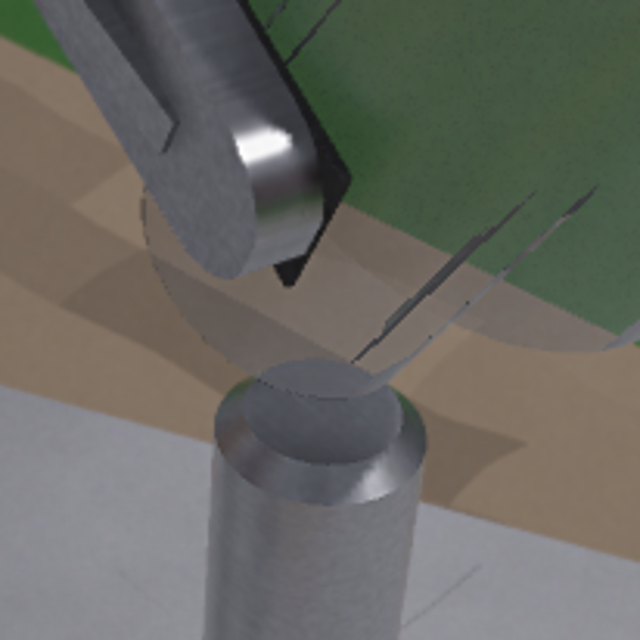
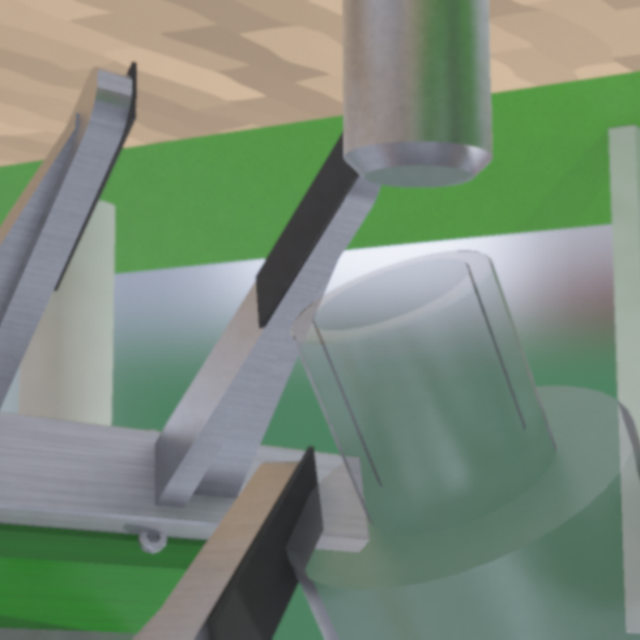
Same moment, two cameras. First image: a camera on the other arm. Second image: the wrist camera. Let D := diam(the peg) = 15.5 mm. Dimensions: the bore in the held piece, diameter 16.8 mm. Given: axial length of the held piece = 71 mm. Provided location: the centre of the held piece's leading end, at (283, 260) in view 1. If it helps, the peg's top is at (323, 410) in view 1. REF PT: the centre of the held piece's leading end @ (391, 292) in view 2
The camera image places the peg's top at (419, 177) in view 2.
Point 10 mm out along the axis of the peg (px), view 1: (334, 300)
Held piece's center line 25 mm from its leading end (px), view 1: (494, 38)
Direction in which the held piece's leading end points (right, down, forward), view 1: [-0.57, 0.37, 0.73]
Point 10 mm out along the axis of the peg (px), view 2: (420, 271)
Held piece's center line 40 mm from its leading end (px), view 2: (512, 610)
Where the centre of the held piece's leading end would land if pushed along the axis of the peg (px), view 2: (389, 172)
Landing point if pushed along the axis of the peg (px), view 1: (272, 400)
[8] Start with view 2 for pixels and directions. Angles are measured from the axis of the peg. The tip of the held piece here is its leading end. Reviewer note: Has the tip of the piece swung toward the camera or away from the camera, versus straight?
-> The tip has swung 24° toward the camera.
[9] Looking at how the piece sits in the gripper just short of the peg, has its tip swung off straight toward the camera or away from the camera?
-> Its tip has swung 24° toward the camera.
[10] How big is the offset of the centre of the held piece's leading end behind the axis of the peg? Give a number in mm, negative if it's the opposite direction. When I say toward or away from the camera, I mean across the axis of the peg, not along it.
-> -2
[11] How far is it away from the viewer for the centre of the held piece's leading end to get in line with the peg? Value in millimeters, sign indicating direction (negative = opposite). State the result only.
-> +2
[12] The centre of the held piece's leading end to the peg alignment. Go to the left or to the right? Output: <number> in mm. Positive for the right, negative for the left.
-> +3
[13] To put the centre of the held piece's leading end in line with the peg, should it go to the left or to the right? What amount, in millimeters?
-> Right, 3 mm
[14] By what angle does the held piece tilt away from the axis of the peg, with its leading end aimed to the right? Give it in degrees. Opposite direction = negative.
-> -19
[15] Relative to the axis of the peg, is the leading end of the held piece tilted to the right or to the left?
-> Left
